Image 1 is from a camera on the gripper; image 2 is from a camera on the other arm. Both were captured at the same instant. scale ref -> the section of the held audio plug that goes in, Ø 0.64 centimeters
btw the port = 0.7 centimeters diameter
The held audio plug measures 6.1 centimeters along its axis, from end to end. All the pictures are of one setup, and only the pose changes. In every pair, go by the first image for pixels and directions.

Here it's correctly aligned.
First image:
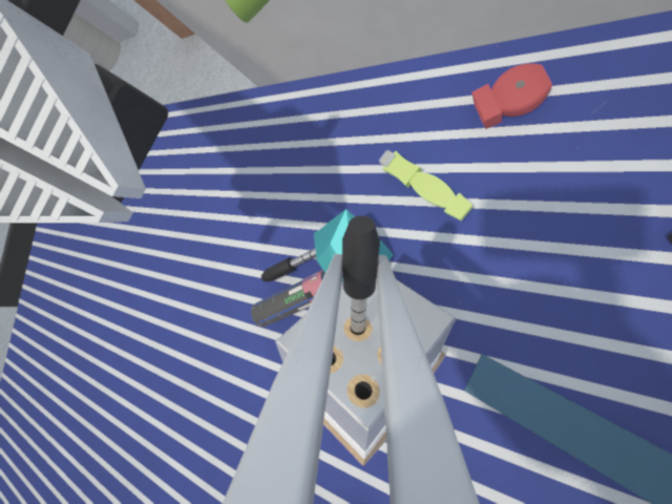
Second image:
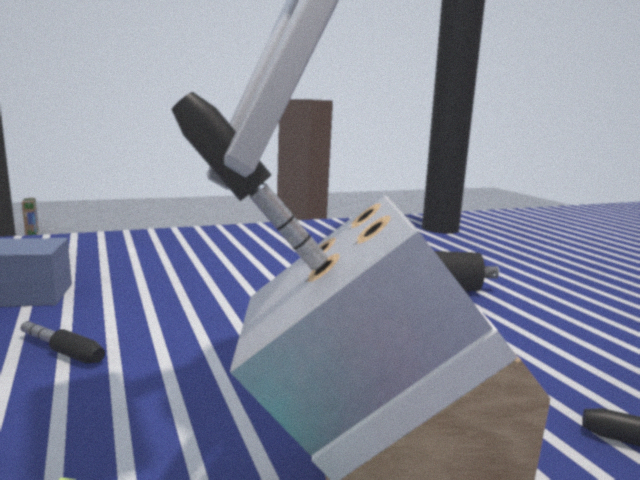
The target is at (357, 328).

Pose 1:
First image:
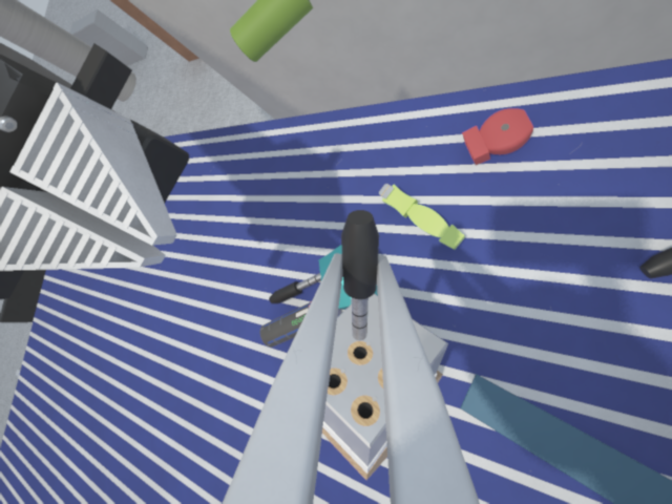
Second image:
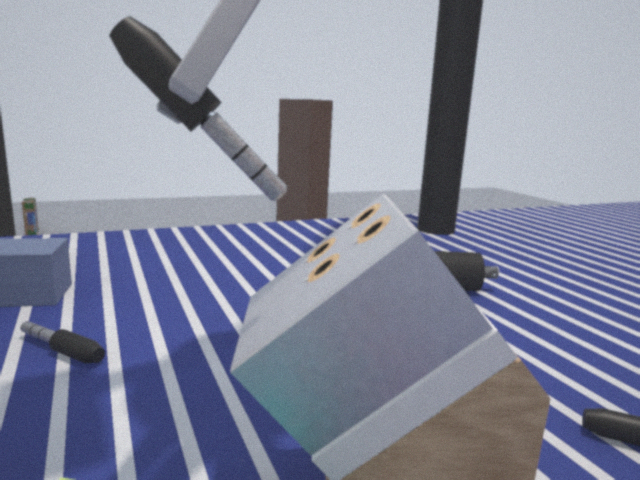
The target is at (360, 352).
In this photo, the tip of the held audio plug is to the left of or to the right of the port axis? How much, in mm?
0 mm
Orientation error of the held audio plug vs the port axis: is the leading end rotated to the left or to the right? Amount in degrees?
0°
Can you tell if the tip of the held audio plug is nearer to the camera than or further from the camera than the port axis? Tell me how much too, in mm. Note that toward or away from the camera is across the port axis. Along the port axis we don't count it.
5 mm nearer
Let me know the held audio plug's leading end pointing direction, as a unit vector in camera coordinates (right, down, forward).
[0.05, 0.76, 0.65]

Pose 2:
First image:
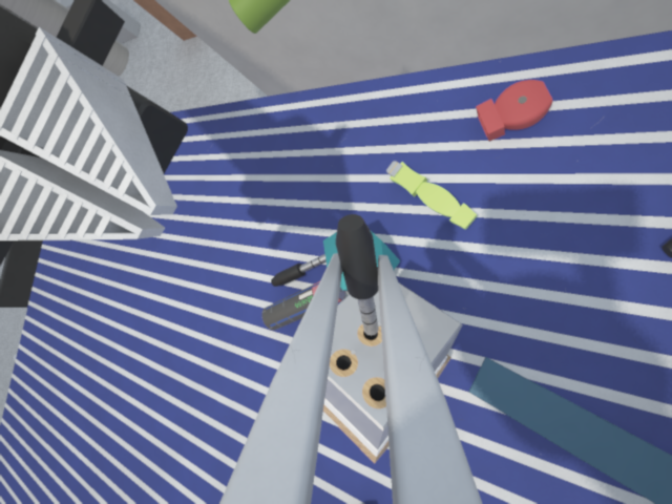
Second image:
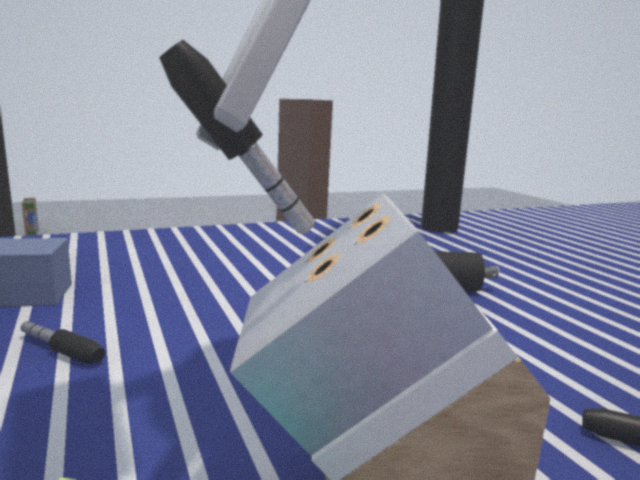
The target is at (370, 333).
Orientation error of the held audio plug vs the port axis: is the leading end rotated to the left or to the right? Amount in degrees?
9° right
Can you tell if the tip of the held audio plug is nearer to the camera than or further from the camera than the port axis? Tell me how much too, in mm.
4 mm nearer
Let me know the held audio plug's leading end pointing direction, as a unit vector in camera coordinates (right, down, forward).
[0.18, 0.70, 0.70]

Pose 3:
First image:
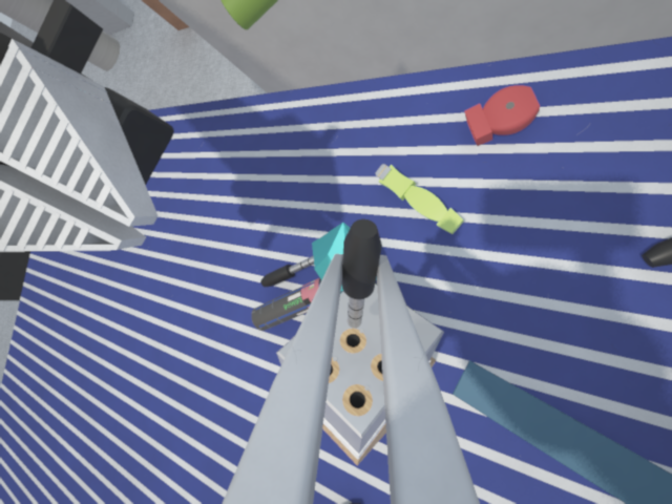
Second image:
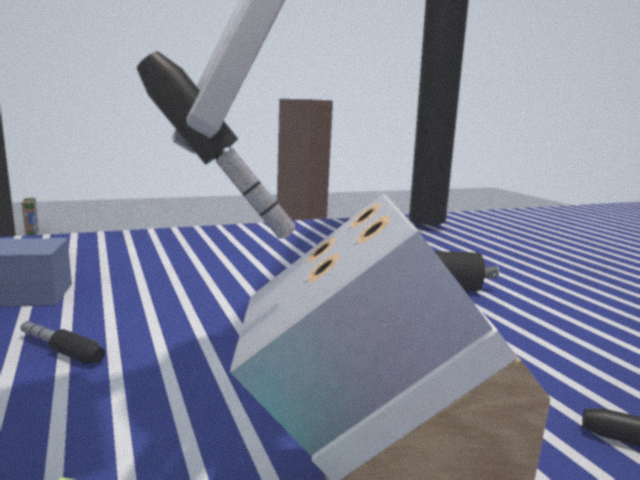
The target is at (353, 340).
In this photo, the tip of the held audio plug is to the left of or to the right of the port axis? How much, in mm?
0 mm
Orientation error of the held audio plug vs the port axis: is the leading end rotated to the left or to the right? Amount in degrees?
2° left
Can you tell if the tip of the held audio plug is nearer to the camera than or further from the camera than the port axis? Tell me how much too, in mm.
1 mm further
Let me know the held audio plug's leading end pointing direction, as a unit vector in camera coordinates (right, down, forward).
[0.00, 0.63, 0.78]

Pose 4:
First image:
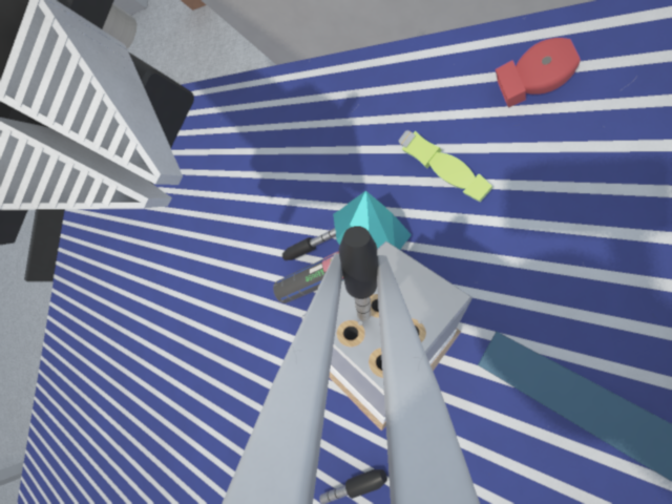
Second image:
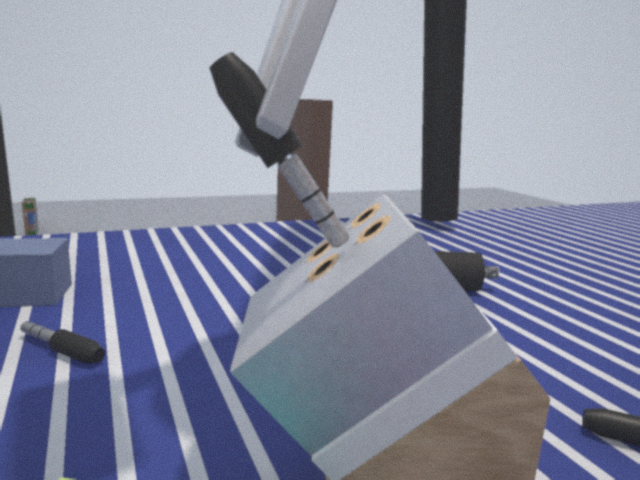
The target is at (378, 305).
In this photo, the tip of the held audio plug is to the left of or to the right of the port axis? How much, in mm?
6 mm left
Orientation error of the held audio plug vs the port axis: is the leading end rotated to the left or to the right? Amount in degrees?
2° right
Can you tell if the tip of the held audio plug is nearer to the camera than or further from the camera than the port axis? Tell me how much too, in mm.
7 mm nearer
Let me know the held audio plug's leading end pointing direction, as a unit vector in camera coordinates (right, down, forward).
[0.11, 0.54, 0.84]
